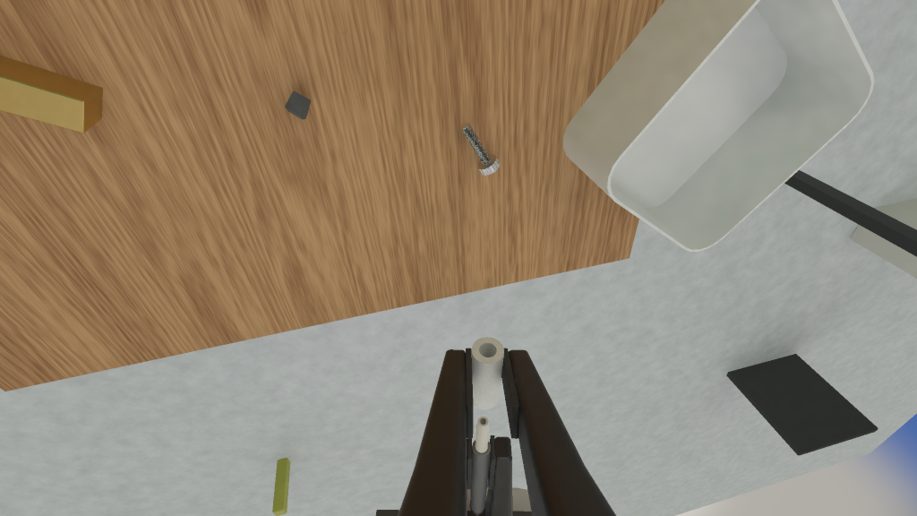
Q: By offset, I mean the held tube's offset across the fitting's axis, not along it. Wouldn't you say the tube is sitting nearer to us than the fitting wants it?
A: No
